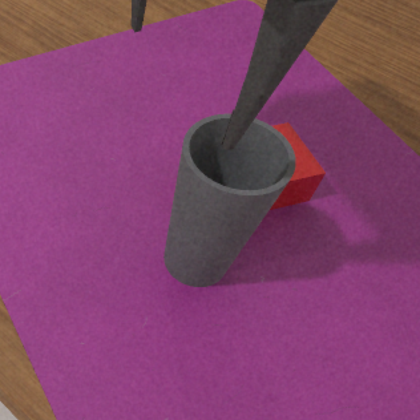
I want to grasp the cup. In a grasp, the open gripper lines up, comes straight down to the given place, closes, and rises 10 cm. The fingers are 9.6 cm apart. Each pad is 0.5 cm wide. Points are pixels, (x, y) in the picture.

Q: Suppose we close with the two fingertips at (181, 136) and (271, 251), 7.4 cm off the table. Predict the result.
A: It's held firmly, and lifts cleanly.
